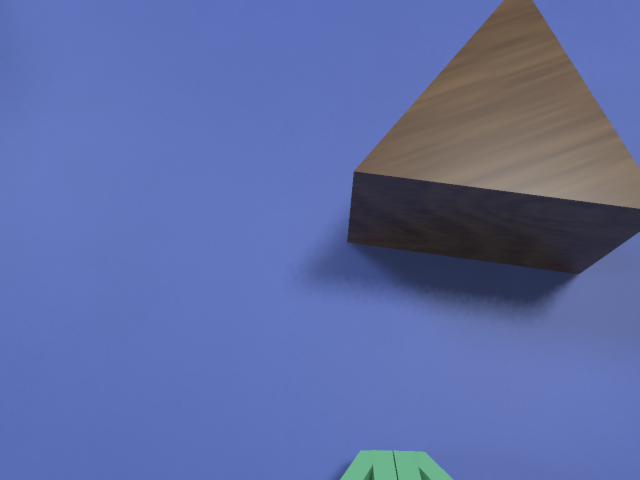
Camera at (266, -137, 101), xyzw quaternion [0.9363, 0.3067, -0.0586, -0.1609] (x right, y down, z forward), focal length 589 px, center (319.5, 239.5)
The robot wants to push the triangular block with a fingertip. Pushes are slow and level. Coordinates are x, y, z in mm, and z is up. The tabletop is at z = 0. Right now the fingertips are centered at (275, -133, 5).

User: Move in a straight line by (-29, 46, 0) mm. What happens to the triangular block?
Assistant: It slides, and turns clockwise by about 45° (seen from above).

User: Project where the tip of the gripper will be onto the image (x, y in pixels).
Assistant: (402, 147)

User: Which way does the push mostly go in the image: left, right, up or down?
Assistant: up

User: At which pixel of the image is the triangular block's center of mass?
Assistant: (486, 162)

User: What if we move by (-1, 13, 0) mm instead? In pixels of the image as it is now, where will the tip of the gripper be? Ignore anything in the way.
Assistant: (436, 386)
